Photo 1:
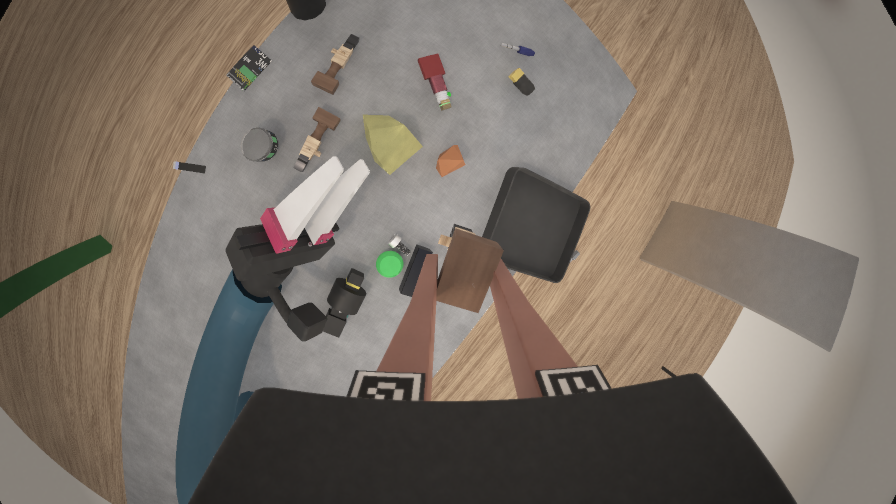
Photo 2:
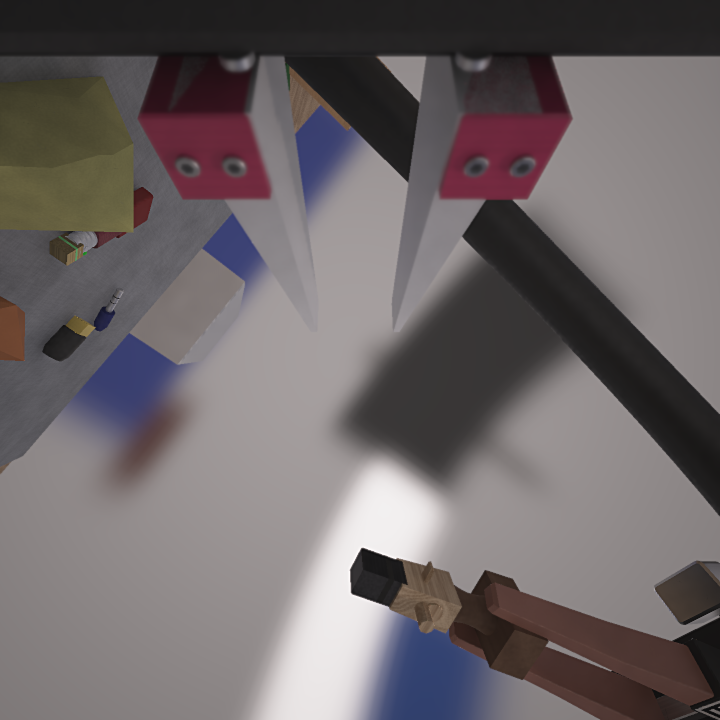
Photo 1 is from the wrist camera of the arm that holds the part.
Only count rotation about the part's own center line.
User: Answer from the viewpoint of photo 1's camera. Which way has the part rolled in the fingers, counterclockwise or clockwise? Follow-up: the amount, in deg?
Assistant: 18.5 degrees clockwise

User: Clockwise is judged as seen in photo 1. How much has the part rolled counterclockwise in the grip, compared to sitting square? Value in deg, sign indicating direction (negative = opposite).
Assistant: -18.5

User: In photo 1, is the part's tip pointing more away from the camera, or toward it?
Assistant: Away

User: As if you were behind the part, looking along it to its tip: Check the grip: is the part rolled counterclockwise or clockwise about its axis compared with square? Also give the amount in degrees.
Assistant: 18.5 degrees clockwise

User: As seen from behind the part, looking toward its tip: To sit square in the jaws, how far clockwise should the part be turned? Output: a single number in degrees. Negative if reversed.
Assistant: -18.5
